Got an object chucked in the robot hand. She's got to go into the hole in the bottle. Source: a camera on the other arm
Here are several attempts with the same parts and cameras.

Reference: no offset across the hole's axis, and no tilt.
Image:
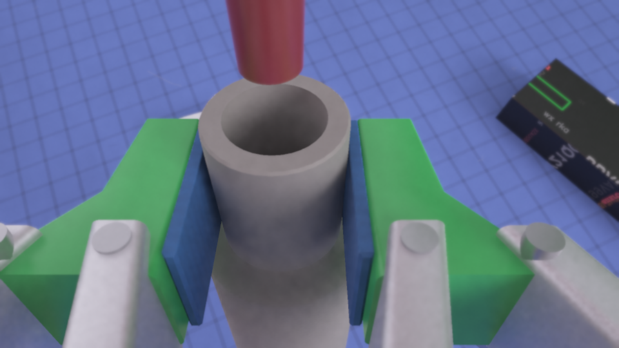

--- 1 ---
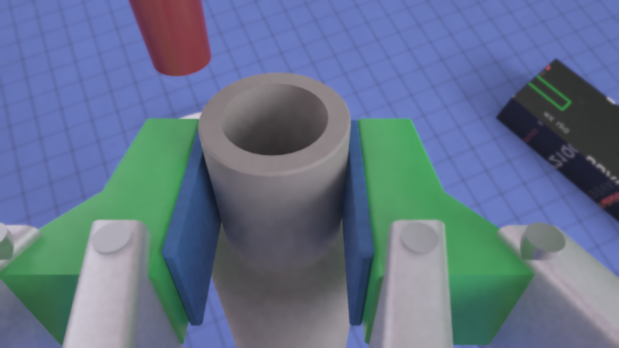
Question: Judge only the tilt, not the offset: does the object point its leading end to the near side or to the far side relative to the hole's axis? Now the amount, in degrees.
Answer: far side, 0.3°

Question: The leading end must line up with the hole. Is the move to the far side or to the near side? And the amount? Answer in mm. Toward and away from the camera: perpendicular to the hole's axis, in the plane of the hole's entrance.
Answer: near side, 10 mm
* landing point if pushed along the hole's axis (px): (189, 87)

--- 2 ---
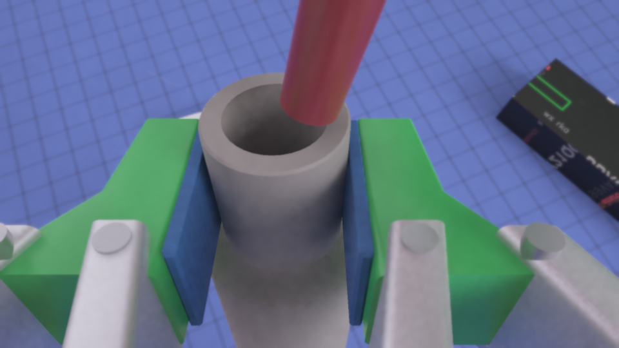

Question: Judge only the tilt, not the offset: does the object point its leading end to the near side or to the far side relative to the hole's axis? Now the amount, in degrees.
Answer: near side, 1.6°

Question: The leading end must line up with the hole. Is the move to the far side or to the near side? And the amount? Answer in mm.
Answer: far side, 1 mm
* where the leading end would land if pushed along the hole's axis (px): (309, 121)

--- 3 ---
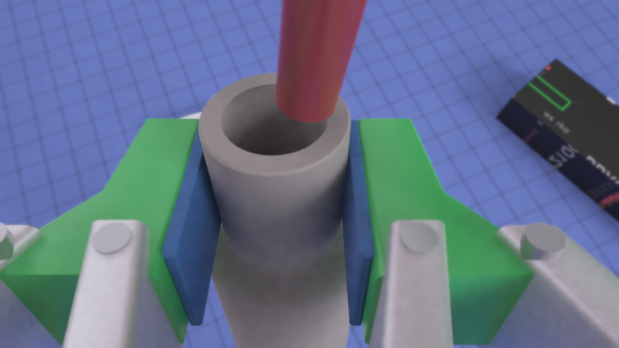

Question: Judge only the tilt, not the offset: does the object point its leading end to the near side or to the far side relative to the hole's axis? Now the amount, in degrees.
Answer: far side, 1.7°

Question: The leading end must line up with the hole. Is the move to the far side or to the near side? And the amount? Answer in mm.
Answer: far side, 1 mm
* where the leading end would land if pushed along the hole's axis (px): (305, 119)

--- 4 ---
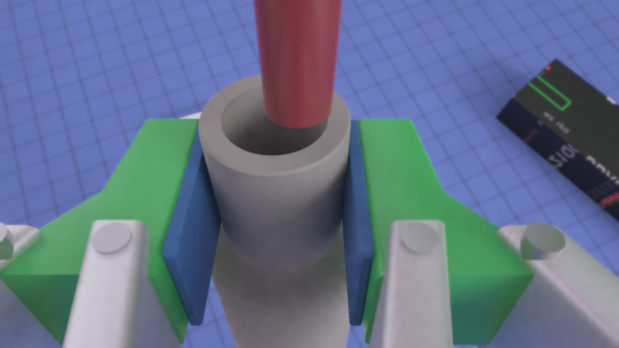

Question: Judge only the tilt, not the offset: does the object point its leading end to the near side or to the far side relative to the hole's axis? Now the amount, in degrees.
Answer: near side, 5.1°

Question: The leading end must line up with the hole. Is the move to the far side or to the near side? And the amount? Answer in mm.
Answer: far side, 6 mm
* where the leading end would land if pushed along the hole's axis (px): (299, 142)

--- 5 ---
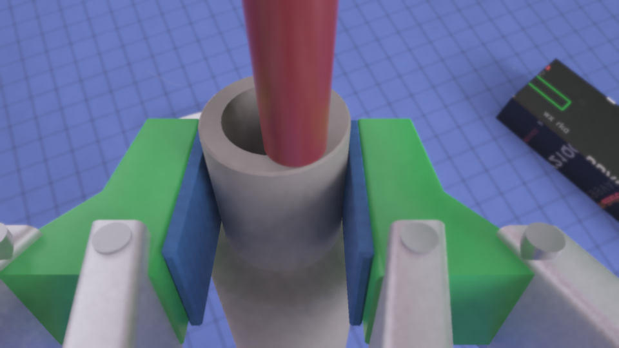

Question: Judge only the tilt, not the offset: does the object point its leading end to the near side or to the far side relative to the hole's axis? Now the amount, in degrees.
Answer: 0.0°

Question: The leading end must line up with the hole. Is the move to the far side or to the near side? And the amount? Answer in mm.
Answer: far side, 6 mm
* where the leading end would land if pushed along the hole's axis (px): (295, 144)

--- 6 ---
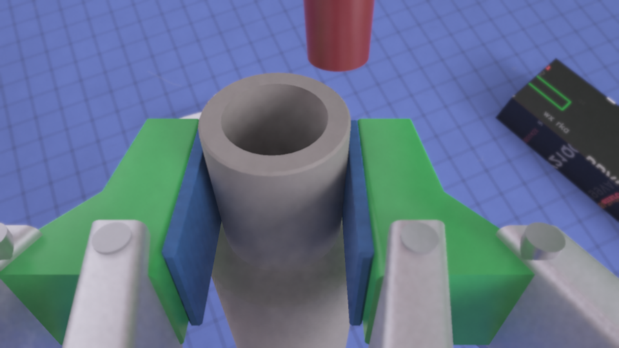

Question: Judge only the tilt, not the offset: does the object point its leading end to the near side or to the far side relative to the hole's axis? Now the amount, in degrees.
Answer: near side, 5.3°

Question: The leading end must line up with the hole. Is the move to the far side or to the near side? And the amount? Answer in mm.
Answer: near side, 4 mm
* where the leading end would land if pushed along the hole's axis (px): (335, 98)

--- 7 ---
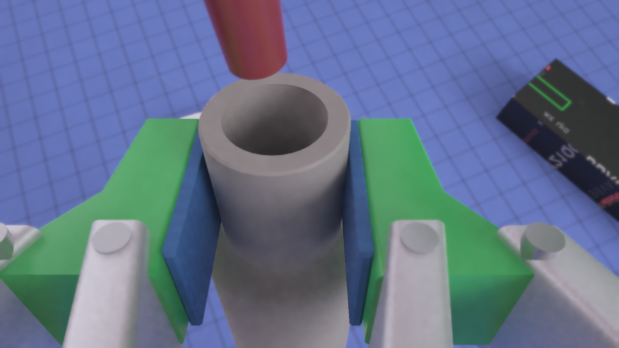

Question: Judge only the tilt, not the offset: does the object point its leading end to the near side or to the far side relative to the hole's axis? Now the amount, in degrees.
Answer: far side, 4.9°

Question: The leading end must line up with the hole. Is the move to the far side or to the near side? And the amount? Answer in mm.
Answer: near side, 4 mm
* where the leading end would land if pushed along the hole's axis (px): (261, 100)
